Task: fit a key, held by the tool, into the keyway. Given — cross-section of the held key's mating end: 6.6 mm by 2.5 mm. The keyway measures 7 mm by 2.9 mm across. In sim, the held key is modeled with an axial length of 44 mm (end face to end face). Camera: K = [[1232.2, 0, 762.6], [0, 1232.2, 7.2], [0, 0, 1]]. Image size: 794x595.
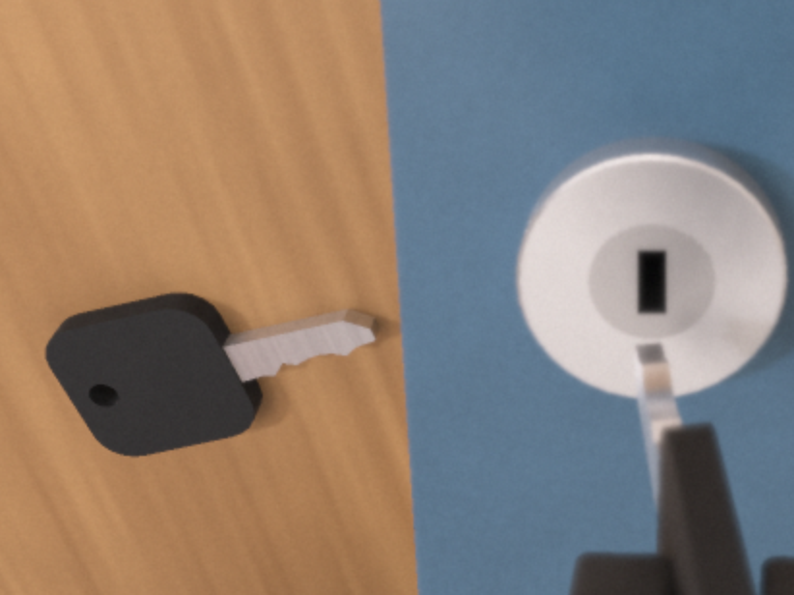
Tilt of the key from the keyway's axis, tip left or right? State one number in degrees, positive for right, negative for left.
-10.3
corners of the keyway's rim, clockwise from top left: [637, 250], [666, 249], [666, 313], [637, 313]
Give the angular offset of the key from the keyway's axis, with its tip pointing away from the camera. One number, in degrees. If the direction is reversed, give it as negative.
-6.7
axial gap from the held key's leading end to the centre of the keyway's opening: 7.1 mm
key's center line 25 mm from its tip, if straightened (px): [632, 530]
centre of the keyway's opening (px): [652, 282]
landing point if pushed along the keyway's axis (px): [651, 314]
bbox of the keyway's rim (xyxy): [637, 249, 666, 313]
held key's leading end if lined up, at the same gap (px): [648, 318]
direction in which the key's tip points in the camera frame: [-0.21, -0.38, 0.90]
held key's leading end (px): [648, 352]
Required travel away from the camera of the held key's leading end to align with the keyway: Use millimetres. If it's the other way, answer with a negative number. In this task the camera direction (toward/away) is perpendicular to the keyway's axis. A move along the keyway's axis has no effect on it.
-3.6
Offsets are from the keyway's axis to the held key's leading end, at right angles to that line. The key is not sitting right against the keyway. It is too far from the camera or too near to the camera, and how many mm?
Too far from the camera, by 3.6 mm.
